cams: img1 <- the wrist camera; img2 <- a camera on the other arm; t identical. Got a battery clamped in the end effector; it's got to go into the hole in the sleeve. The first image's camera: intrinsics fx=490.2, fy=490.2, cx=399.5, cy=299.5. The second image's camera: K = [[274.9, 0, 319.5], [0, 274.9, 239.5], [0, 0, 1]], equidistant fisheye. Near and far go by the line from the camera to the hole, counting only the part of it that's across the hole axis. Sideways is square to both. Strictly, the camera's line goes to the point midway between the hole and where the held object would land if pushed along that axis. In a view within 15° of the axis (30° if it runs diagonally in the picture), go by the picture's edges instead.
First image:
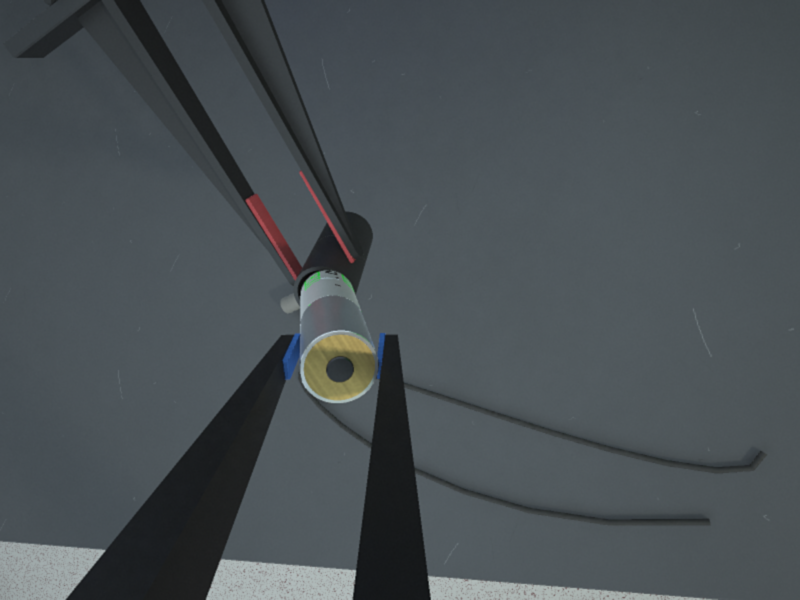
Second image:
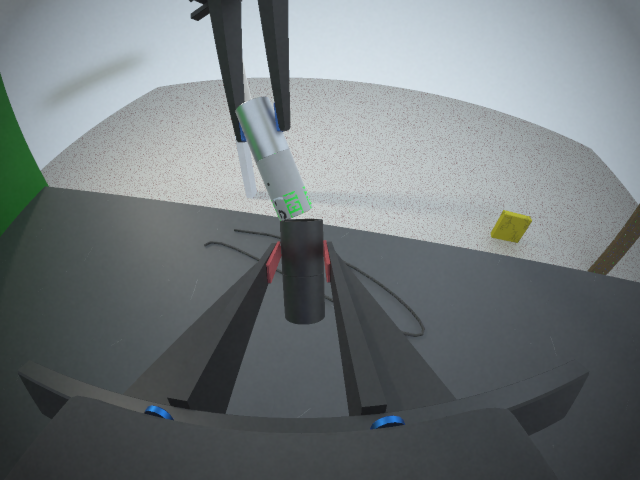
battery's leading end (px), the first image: (327, 295)
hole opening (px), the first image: (323, 293)
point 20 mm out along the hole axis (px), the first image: (312, 321)
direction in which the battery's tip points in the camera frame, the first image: [-0.19, -0.28, 0.94]
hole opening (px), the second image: (301, 220)
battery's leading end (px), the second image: (296, 214)
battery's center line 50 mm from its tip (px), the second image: (264, 134)
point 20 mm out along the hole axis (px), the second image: (300, 185)
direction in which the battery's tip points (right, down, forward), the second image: [0.36, 0.90, 0.23]
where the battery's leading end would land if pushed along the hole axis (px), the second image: (296, 220)
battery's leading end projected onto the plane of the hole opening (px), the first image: (329, 291)
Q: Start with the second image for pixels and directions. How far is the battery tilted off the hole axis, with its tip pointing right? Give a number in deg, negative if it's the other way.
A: 21
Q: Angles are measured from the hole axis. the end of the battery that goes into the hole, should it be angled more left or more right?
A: left
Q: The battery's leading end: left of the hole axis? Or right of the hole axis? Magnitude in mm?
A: left, 2.7 mm
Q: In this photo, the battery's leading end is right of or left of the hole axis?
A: left
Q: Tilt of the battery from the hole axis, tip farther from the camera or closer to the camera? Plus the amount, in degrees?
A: farther, 5°
